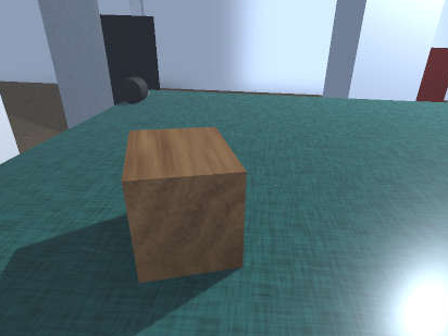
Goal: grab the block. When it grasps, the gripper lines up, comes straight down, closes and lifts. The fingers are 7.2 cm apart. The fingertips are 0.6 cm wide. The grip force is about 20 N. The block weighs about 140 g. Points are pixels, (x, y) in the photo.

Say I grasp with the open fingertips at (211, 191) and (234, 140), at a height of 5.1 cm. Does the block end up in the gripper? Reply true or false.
false
